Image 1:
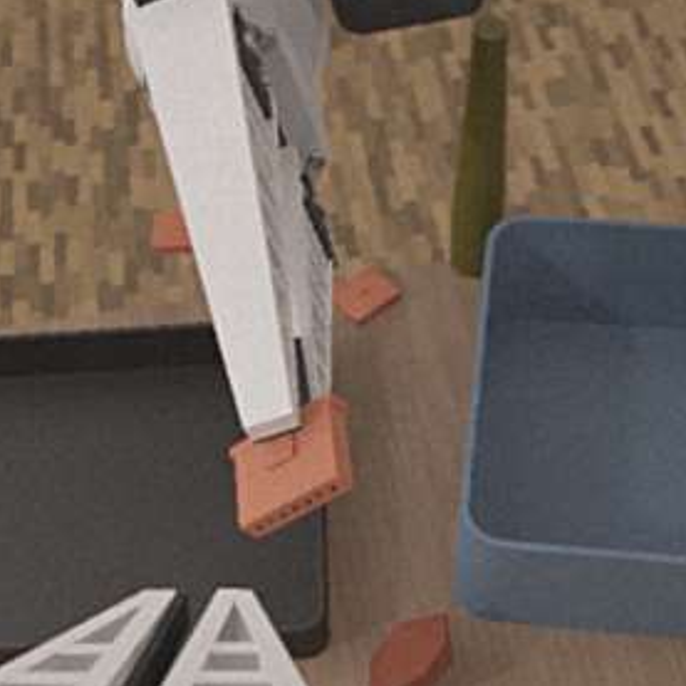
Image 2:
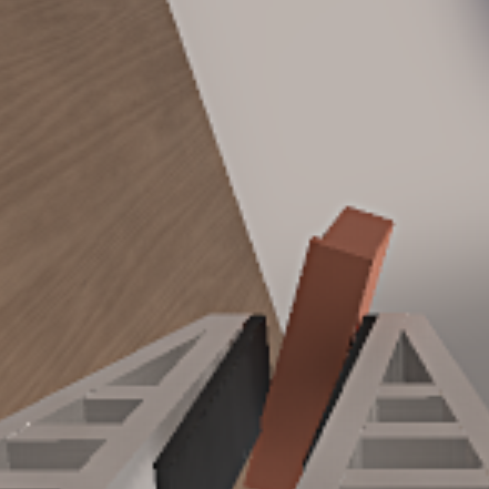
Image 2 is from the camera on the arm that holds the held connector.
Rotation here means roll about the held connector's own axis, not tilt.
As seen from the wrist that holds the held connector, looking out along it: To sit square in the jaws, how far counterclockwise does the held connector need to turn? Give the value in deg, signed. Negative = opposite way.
18
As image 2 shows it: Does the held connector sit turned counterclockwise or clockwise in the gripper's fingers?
Clockwise
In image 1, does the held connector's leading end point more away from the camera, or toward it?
Toward
